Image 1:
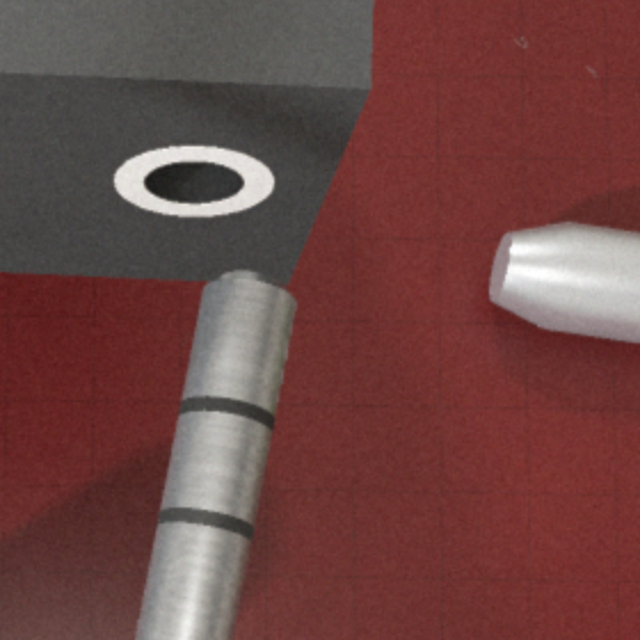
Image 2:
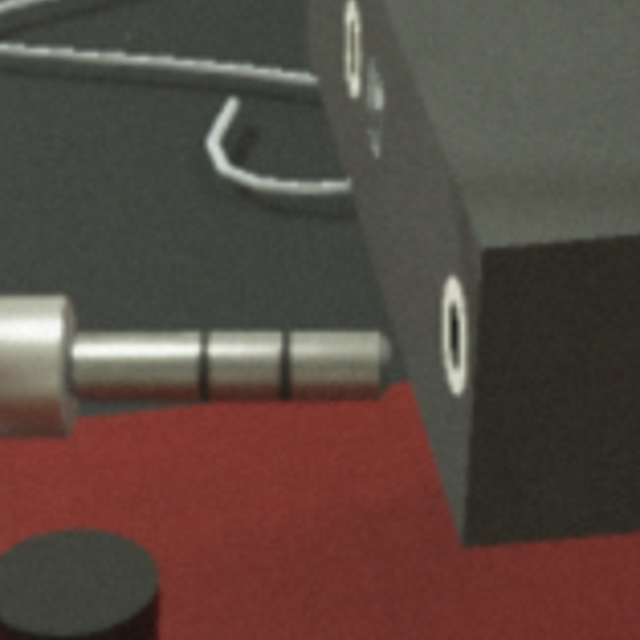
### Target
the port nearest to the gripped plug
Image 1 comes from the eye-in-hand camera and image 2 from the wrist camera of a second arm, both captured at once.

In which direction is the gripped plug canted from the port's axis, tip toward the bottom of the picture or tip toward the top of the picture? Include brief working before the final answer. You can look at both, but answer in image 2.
Tip at [388, 366]
30 mm back along its center line: [68, 368]
If it were straight, that would be at [67, 396]
The difference has a component of 27.6 px toward the top of the picture
At about 10.94 px/mm, that's 27.6 / 10.94 = 2.5 mm
Its rear end leans asin(2.5 / 30) = 5° that way, so its tip points toward the bottom of the picture
=> down
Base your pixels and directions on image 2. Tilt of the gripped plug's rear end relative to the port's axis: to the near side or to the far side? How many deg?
7 degrees to the far side
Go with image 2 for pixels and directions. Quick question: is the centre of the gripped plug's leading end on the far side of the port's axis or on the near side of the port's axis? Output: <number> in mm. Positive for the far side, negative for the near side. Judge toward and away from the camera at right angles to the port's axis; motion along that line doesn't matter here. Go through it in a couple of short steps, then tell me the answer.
Image 2: tip at [388, 366], port at [455, 336]
Image 1: tip at [252, 284], port at [193, 182]
Let g be the gap along the axis, d the offset away from image 2's camera, and s the offset downward in image 2
s ≈ 2.2 mm
In image 2 it looks 6.2 mm out along the axis: 0.98 g + 0.18 d = 6.2
In image 1 it looks 4.2 mm across the axis (right is positive): -0.89 d + 0.45 s = 4.2
Solving: g = 7.0 mm, d = -3.6 mm
=> -3.6
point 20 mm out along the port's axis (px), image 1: [182, 472]
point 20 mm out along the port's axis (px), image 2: [243, 355]
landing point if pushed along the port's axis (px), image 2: [463, 360]
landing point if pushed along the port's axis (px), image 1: [255, 186]
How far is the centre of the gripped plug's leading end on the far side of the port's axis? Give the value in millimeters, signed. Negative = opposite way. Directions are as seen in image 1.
+0.5
